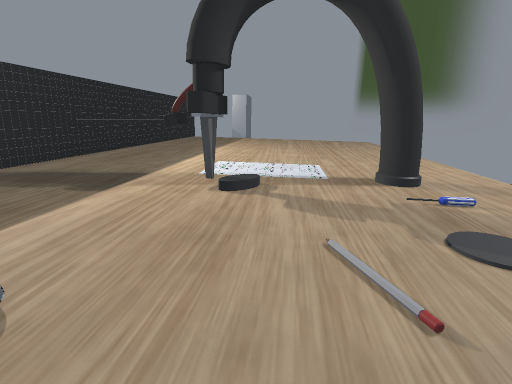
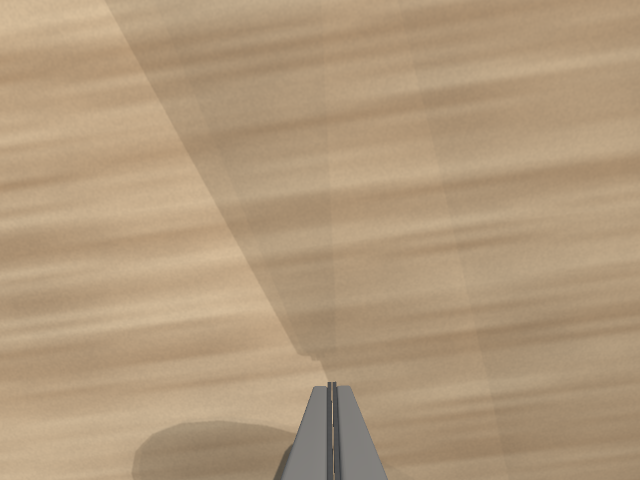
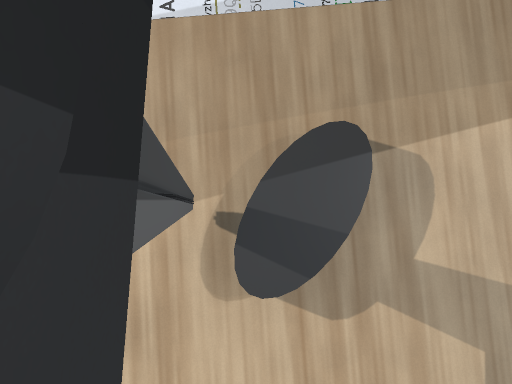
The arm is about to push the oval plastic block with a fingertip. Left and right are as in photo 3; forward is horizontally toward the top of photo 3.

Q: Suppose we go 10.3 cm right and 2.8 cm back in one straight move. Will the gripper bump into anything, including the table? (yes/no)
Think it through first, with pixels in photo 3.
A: Path of the gripper's tip: (180, 201) to (387, 257)
Height above the table: 1.2 cm to 1.2 cm
After 2.5 cm, a finger hits the oval plastic block at (240, 223).
Answer: yes
